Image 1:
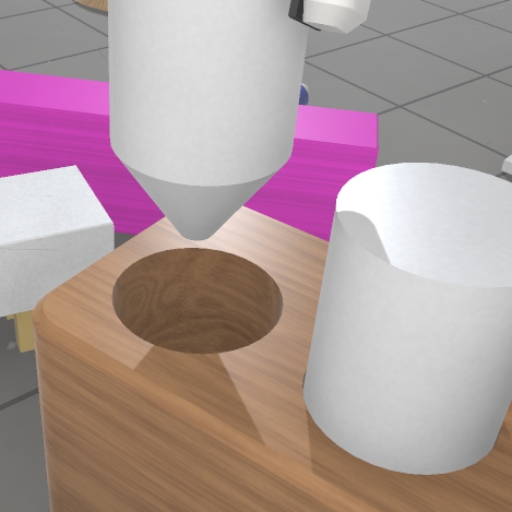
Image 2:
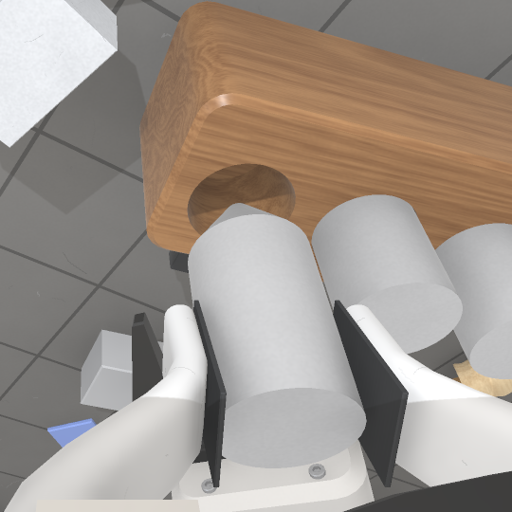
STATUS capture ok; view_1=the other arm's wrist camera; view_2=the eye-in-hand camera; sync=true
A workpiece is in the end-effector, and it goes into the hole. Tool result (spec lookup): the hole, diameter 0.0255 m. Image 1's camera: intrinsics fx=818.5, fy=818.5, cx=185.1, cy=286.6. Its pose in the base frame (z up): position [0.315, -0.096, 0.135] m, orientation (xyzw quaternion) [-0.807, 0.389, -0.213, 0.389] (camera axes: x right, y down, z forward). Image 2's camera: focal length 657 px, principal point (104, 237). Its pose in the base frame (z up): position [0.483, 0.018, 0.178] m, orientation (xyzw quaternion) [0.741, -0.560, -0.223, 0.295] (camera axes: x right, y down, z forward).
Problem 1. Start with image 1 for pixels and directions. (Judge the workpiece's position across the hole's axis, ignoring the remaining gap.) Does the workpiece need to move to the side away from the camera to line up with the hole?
No

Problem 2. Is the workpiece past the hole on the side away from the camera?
Yes
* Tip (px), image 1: (196, 231)
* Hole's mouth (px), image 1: (197, 296)
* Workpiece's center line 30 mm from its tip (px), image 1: (207, 33)
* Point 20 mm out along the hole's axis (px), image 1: (205, 179)
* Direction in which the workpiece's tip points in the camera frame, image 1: [-0.04, 0.79, 0.61]
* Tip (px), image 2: (237, 211)
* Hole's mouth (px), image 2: (241, 206)
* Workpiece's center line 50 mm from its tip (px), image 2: (281, 407)
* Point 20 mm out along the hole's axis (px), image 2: (255, 267)
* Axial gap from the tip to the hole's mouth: 7.8 mm
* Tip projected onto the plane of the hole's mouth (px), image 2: (232, 189)
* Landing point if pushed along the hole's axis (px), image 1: (193, 273)
